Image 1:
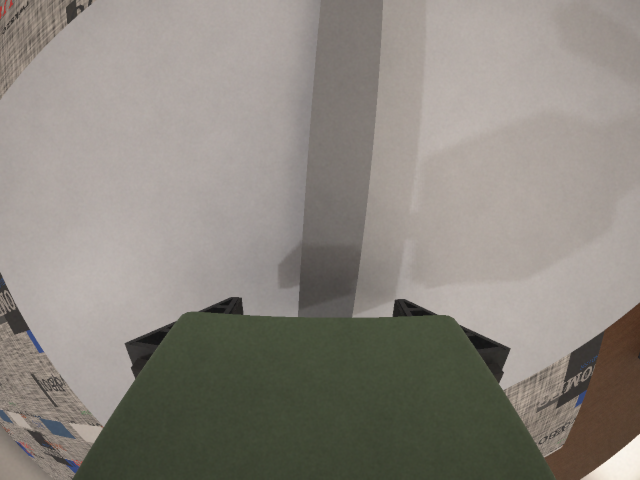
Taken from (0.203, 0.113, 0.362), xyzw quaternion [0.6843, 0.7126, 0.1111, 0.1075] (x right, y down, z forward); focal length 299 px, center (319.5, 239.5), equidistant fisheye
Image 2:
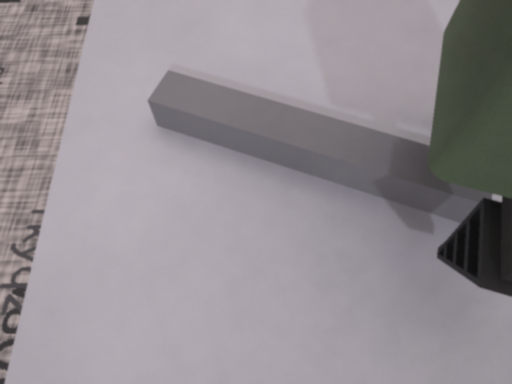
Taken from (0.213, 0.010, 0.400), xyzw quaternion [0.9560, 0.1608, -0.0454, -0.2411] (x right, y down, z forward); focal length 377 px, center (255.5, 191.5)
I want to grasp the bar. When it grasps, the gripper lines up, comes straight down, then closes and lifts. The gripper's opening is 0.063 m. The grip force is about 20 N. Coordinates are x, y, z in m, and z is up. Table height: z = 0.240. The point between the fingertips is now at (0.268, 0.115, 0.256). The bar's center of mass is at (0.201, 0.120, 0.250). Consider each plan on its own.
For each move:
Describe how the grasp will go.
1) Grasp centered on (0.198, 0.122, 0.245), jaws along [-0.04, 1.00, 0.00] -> It's held firmly, and lifts cleanly.
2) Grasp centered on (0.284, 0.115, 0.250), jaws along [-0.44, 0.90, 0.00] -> It slips out as the fingers close.
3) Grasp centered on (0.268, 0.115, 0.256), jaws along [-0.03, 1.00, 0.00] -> It's held firmly, and lifts cleanly.
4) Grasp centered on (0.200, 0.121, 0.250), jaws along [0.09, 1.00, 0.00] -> It's held firmly, and lifts cleanly.
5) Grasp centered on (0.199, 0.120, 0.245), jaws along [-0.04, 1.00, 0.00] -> It's held firmly, and lifts cleanly.
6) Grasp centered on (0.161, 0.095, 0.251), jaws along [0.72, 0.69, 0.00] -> A finger hits the bar on the way in.
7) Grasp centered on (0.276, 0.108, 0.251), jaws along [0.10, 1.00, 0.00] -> It's held firmly, and lifts cleanly.
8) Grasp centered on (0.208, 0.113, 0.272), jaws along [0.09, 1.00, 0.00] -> The fingers miss it, and close on air.
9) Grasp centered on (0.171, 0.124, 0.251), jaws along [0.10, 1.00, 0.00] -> It's held firmly, and lifts cleanly.
